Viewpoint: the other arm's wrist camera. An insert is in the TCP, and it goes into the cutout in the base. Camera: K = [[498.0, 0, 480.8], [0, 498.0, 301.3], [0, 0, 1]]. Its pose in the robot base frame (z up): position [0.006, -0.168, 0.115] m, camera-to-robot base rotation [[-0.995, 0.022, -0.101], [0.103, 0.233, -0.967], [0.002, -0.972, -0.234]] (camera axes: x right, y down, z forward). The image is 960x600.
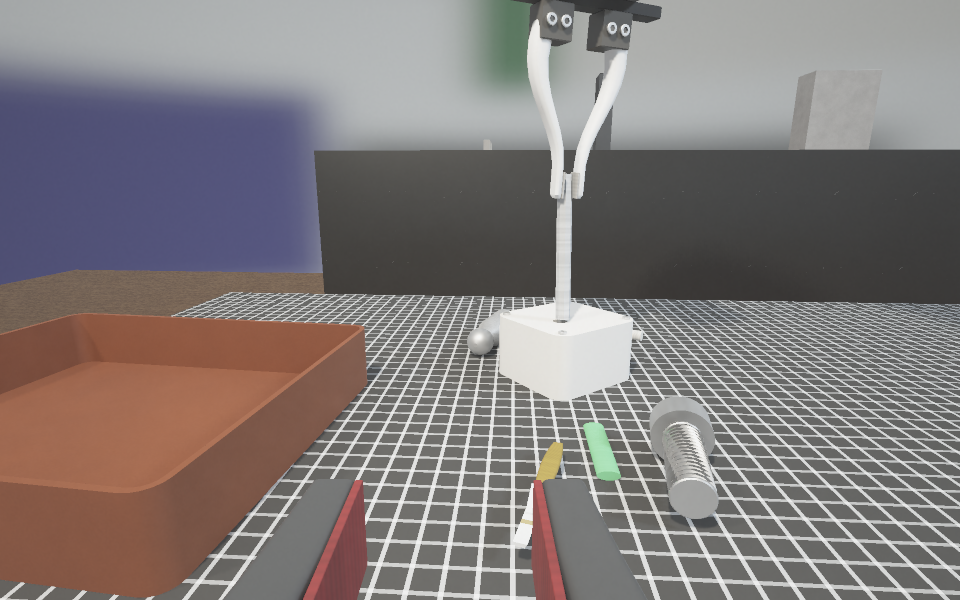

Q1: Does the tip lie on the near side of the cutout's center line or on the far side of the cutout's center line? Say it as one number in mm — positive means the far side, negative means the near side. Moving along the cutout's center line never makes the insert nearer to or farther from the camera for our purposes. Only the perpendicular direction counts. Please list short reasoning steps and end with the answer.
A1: Tip at [562, 318], cutout at [560, 321]
Gap along the axis ≈ 1.7 mm
Pushed straight in, it lands at [562, 321]
Its miss has a component of 0.1 px to the near side
Scale that way ≈ 0.46 px/mm
Offset = 0.1 / 0.46 = 0.2 mm
=> -0.2

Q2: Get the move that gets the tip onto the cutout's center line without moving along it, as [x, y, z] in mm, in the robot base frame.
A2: [1.2, -0.7, 0.0]

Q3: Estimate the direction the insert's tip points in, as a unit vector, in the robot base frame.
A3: [0.00, 0.09, -1.00]

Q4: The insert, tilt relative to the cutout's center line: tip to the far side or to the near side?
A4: near side

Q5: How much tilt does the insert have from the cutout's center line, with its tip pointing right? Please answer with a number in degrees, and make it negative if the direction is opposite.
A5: 1
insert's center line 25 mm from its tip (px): [563, 275]
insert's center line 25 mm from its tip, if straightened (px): [564, 275]
